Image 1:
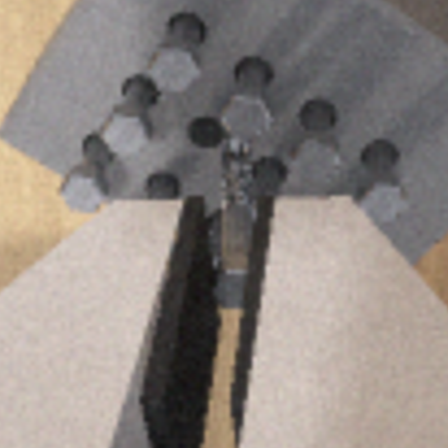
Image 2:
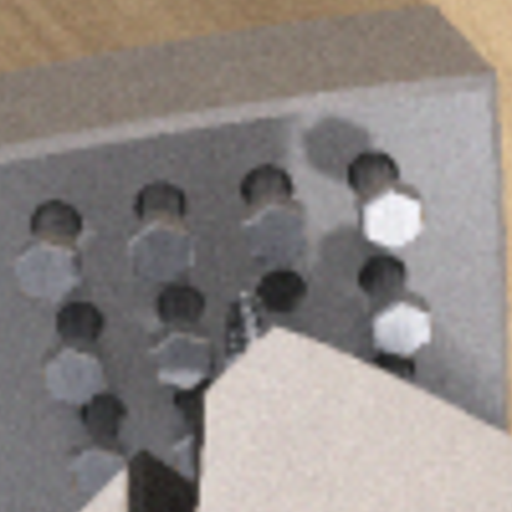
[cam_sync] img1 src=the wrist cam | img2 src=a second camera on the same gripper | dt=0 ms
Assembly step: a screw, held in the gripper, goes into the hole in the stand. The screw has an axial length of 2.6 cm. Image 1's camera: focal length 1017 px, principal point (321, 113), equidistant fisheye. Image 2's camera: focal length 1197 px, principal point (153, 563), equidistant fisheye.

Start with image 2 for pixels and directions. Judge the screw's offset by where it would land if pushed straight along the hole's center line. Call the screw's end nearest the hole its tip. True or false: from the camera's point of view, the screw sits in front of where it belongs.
False
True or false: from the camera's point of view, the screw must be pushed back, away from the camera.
False
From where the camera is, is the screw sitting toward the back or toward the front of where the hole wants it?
back
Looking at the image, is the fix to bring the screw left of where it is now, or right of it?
The fix is to bring it right.
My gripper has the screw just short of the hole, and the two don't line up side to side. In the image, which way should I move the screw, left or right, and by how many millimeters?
Right, 3.4 mm
